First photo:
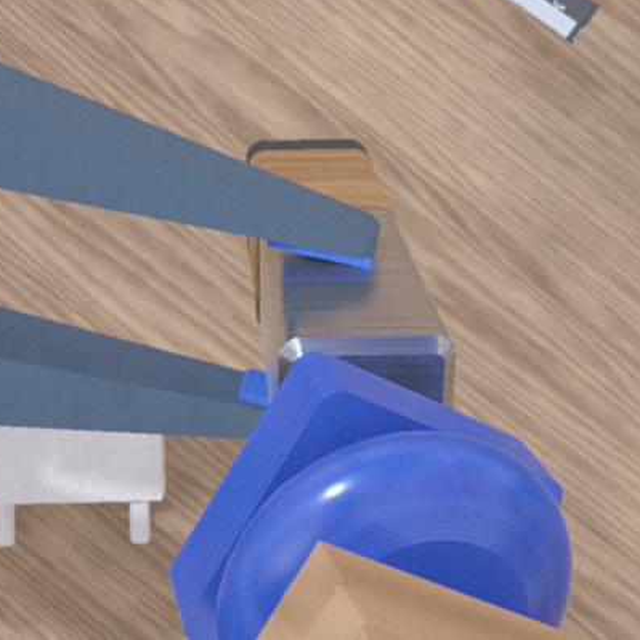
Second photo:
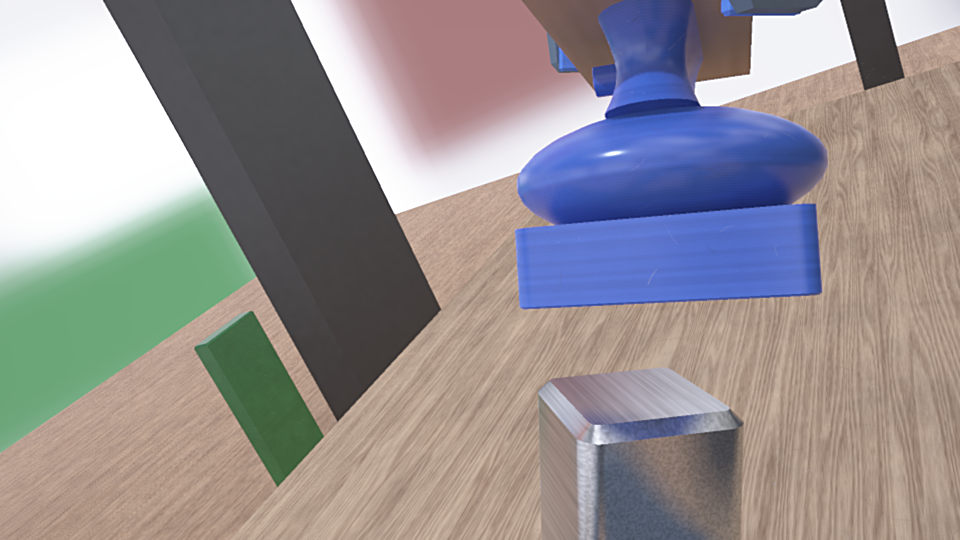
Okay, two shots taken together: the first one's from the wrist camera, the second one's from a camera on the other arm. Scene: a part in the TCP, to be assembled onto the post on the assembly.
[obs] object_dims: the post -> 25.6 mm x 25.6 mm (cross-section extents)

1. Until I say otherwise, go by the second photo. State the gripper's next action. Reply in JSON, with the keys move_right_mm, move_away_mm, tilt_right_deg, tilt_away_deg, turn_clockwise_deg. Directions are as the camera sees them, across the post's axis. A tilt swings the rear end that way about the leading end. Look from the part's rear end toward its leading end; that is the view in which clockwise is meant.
{"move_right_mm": -5.7, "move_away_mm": 2.1, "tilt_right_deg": 4, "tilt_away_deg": -11, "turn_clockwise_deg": -31}
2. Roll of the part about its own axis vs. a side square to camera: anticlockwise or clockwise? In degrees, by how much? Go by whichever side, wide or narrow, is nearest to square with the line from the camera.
Clockwise, 5°
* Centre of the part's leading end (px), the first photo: (349, 510)
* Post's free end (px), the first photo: (367, 422)
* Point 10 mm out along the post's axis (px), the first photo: (377, 459)
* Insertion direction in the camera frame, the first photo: [-0.02, -0.33, 0.94]
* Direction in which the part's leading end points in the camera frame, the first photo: [-0.22, -0.34, 0.91]
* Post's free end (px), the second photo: (633, 393)
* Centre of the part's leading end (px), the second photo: (672, 298)
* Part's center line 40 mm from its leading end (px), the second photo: (655, 31)
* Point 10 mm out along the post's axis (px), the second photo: (633, 331)
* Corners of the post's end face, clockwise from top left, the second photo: (547, 378), (667, 366), (733, 409), (591, 425)
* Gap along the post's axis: 16 mm
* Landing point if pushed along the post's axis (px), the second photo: (671, 399)
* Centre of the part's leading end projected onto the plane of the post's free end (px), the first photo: (336, 448)
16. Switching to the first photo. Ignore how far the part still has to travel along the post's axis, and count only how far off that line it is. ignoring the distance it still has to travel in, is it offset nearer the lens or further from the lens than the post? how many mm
further from the lens, 3 mm
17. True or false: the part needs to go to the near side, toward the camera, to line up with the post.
True
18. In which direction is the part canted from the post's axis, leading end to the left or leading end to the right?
Left
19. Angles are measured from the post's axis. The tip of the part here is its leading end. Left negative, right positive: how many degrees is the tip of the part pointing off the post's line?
-11°
